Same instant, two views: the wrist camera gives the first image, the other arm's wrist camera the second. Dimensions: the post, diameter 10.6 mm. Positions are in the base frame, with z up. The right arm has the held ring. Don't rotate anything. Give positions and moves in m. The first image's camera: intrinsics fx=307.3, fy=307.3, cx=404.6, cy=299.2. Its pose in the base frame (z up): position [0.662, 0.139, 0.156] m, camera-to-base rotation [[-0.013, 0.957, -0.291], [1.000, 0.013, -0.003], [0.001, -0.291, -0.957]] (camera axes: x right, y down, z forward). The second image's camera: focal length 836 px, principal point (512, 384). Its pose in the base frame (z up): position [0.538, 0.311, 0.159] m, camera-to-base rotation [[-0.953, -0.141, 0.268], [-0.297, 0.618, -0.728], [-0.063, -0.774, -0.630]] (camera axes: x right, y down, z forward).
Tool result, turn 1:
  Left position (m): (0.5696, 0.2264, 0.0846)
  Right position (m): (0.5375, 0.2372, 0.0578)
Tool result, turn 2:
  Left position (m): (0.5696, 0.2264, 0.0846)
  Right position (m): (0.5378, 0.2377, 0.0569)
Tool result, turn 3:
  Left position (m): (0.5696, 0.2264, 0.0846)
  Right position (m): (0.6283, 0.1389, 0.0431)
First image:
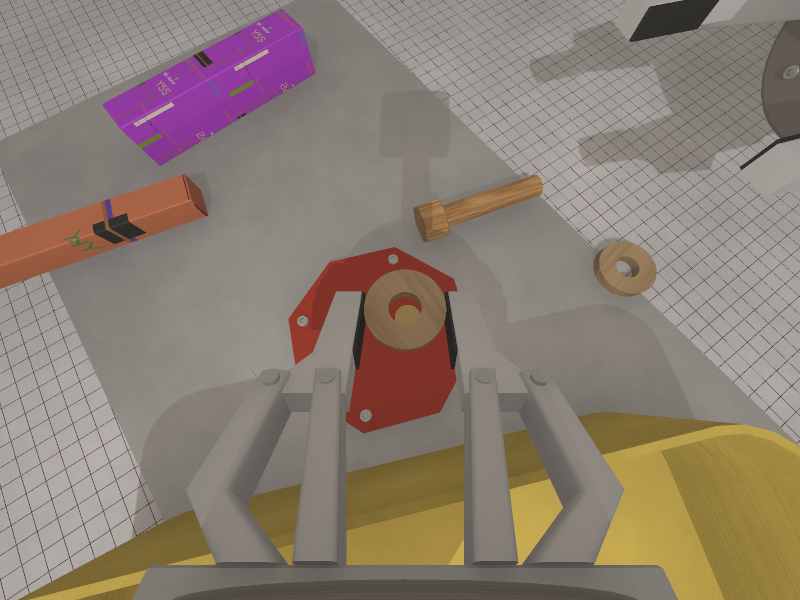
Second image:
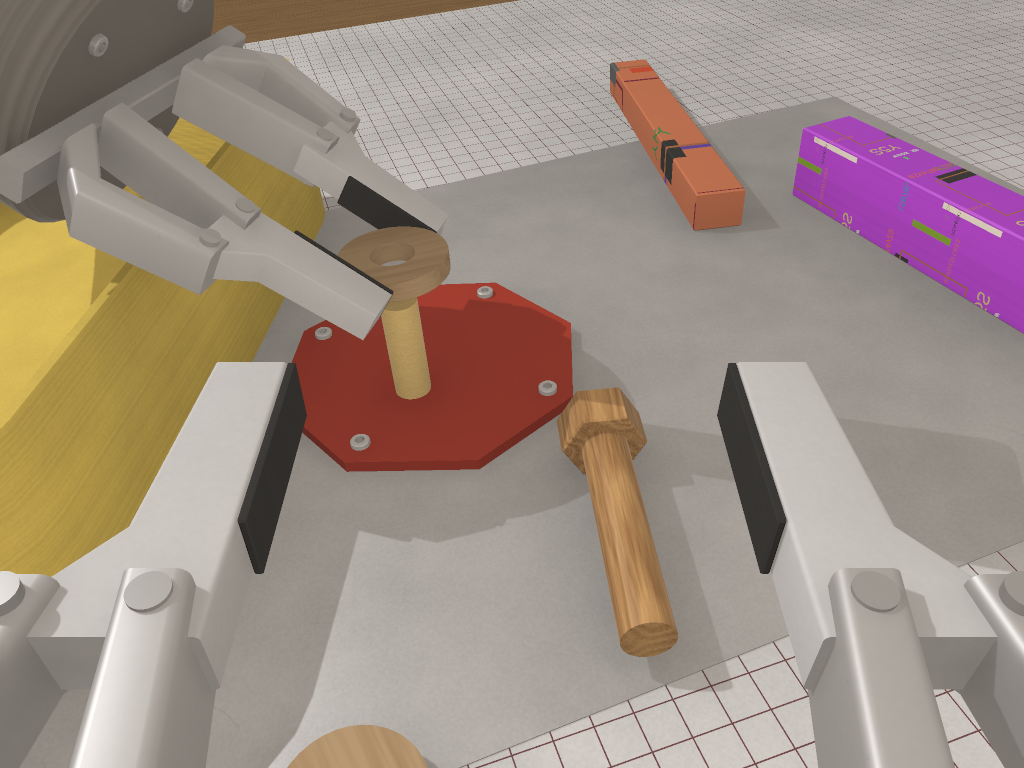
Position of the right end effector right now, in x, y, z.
(0.6283, 0.1389, 0.0431)
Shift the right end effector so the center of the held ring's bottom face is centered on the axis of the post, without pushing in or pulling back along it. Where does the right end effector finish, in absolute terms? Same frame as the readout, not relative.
(0.6285, 0.1400, 0.0431)
